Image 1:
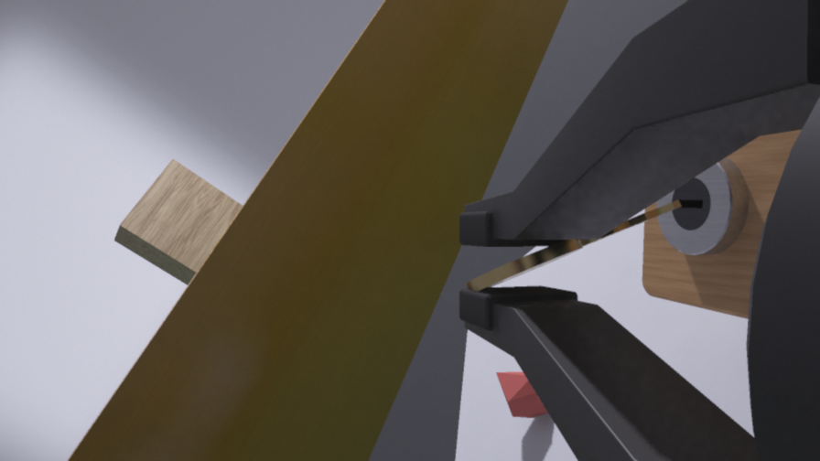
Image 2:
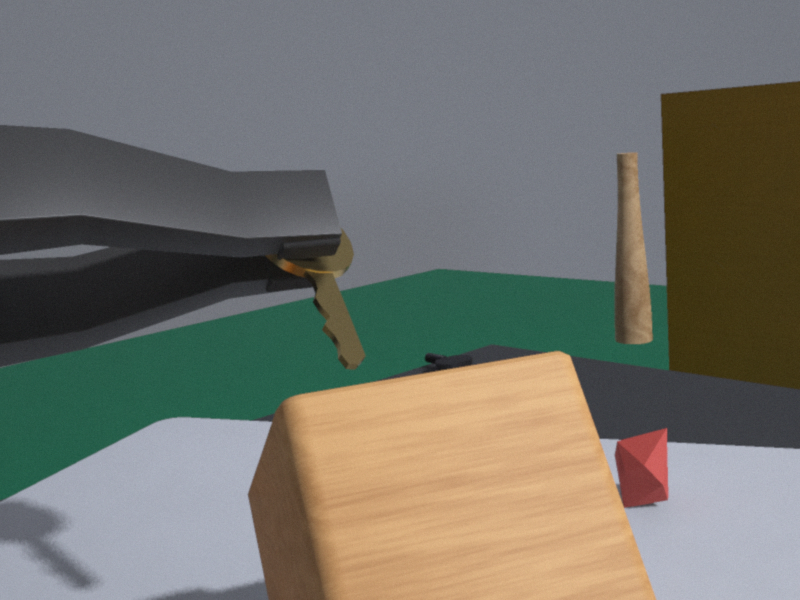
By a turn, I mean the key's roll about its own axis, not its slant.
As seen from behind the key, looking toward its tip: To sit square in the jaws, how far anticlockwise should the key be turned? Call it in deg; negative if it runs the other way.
-15
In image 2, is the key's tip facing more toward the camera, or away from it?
toward
